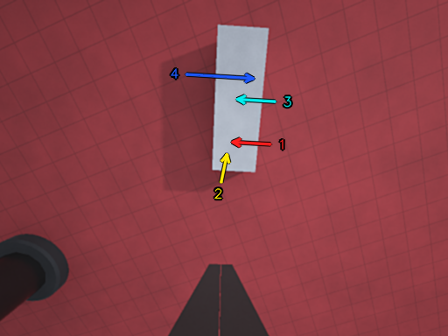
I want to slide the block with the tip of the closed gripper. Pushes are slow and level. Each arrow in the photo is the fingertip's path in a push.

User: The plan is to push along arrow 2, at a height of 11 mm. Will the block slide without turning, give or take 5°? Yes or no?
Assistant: Yes
